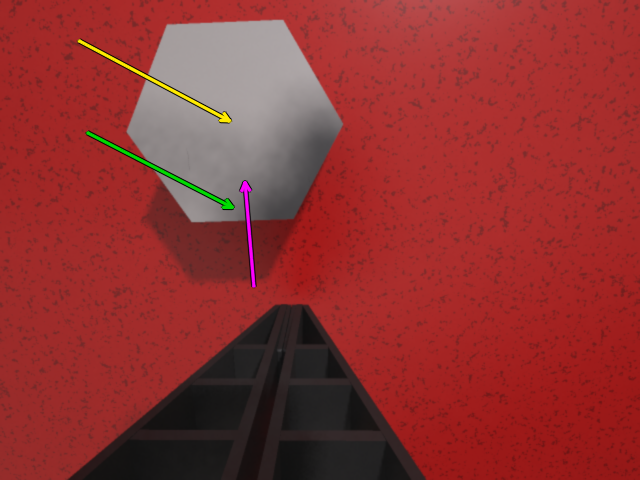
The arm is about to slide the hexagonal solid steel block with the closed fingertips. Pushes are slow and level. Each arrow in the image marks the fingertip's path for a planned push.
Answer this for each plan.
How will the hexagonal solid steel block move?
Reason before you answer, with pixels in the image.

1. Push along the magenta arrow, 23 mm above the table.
Center of mass: (247, 131)
Path: (253, 286) to (245, 182)
The line of the push goes through the center of mass.
That leaves almost no lever to turn it.
Answer: It slides along with almost no turn.
